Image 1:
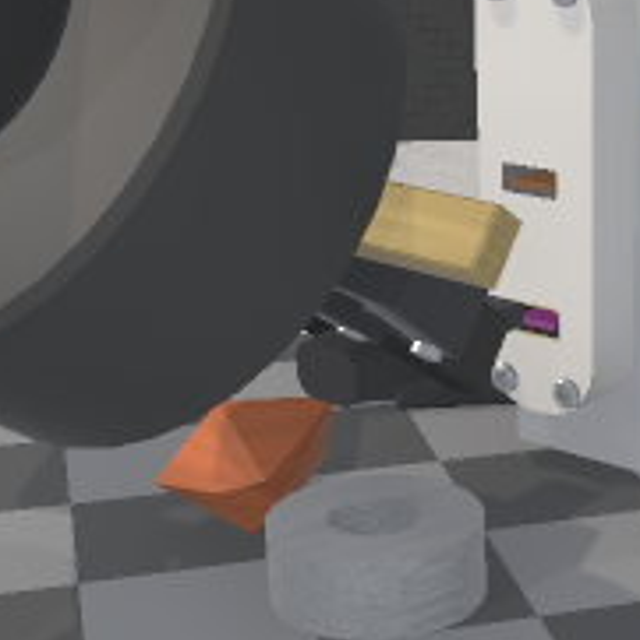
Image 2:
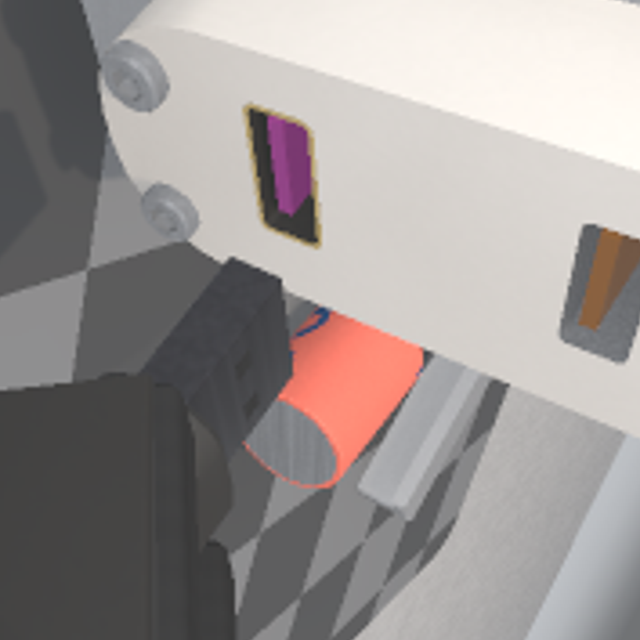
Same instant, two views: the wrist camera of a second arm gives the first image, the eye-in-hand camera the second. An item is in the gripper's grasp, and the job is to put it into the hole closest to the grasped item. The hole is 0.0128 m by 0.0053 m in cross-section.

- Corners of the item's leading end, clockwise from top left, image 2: x=230, y=253, x=284, y=276, x=295, y=374, x=248, y=351
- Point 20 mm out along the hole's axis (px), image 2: x=138, y=366
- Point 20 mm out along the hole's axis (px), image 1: x=461, y=346
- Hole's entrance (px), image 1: x=531, y=319
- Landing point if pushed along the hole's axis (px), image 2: x=342, y=214
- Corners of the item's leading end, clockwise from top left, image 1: x=472, y=289, x=524, y=302, x=524, y=326, x=473, y=313
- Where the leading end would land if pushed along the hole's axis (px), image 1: x=536, y=293
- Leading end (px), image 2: x=264, y=317
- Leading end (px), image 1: x=498, y=308
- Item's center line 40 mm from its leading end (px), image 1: x=343, y=368
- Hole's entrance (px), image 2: x=284, y=180
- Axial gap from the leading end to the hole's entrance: 11.2 mm
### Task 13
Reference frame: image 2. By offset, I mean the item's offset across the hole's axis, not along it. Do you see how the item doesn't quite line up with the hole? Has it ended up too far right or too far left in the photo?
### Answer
It's ended up too far right.
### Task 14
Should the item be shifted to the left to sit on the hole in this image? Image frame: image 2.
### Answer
Yes
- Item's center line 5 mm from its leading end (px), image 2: x=227, y=366
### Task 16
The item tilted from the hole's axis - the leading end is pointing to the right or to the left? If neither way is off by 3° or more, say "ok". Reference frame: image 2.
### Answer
ok
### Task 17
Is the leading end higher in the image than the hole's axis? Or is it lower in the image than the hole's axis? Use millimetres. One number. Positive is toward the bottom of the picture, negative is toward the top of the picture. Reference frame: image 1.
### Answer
-4.0
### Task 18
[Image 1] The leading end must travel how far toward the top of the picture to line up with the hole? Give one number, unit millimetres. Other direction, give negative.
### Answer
-4.0
